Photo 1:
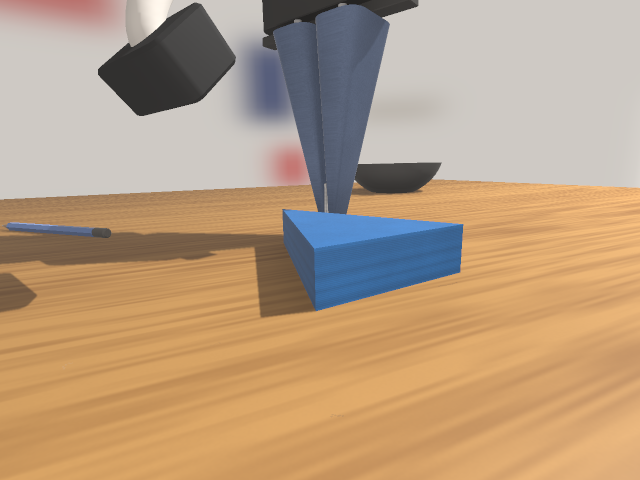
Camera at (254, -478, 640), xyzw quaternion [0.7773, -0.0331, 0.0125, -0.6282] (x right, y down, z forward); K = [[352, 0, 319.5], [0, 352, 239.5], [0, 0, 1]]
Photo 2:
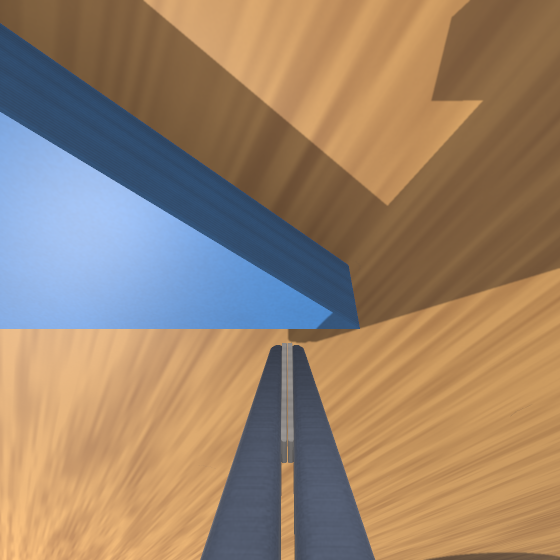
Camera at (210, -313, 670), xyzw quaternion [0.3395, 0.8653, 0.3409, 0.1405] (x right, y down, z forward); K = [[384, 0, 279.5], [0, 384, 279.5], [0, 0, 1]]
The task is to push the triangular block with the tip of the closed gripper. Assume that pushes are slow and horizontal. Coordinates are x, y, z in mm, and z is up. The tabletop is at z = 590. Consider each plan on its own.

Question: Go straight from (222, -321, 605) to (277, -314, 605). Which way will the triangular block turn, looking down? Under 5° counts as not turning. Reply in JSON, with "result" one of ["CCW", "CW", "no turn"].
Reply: {"result": "no turn"}

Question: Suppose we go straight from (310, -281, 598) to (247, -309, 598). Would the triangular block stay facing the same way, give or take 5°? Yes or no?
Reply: No

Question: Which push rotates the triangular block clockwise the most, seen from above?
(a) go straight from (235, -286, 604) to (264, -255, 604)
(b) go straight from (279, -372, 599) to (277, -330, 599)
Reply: (a)

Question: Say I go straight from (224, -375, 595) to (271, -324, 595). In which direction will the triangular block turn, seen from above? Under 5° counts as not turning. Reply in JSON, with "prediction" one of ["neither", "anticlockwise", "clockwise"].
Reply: {"prediction": "anticlockwise"}

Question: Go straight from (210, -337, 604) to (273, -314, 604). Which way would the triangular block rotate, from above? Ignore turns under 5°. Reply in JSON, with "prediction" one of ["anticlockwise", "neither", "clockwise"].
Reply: {"prediction": "neither"}

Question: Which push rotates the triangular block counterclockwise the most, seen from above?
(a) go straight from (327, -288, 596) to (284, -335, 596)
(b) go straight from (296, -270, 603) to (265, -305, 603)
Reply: (b)
